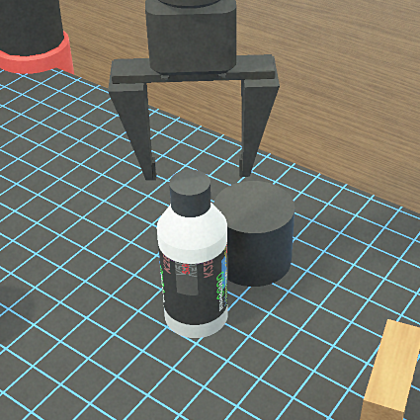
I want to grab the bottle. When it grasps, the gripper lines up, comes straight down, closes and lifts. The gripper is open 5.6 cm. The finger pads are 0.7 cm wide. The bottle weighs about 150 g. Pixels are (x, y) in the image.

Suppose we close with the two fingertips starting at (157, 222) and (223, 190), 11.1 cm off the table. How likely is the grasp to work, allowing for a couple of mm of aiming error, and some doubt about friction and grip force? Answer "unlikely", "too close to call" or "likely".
likely
